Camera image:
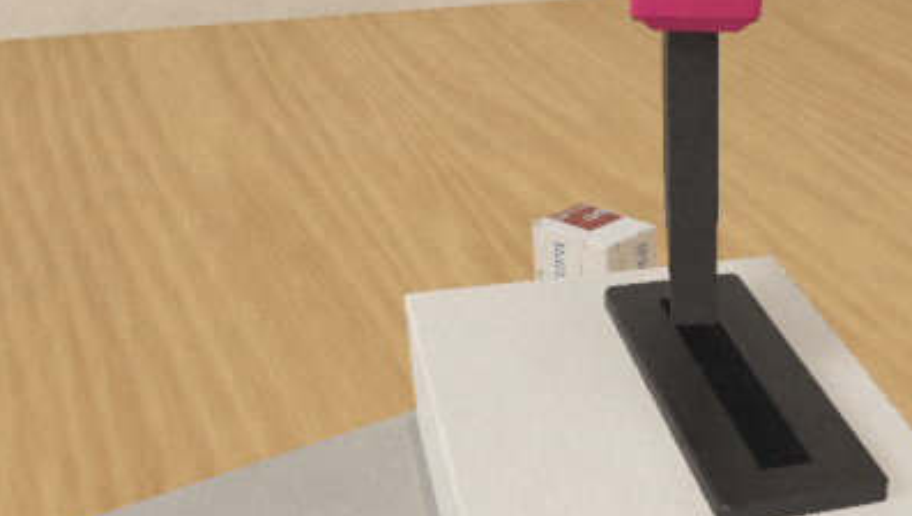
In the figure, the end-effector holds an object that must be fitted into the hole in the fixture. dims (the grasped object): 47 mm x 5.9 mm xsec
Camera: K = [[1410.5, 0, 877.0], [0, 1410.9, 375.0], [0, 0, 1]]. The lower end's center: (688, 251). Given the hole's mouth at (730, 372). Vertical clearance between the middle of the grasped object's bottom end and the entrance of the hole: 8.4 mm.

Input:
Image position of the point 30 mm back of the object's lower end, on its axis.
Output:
(686, 41)

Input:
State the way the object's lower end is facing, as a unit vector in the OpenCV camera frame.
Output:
[-0.06, 0.88, 0.47]

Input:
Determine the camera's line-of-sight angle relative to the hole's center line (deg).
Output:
62 degrees

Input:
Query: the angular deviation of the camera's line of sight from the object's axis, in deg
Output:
66 degrees

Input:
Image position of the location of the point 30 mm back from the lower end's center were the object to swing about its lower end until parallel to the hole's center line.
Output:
(686, 41)

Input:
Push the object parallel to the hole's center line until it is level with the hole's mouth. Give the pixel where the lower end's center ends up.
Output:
(688, 305)

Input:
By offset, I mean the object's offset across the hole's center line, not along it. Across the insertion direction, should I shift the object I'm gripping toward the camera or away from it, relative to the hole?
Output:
I should shift it toward the camera.

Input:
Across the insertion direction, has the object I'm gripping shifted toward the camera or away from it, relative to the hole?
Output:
It has shifted away from the camera.

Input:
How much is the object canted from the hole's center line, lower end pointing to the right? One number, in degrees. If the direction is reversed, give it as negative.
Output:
0

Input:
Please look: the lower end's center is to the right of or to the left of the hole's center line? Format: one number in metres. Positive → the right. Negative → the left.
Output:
-0.0059

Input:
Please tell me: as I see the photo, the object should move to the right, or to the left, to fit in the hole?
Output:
To the right

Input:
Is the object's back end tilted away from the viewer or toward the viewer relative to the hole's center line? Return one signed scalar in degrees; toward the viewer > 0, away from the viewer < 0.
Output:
0

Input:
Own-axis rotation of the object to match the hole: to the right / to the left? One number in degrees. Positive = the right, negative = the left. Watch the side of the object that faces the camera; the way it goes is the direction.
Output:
+13

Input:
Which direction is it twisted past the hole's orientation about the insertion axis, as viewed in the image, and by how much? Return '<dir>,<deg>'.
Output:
clockwise,13

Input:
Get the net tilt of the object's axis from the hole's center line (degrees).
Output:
0 degrees
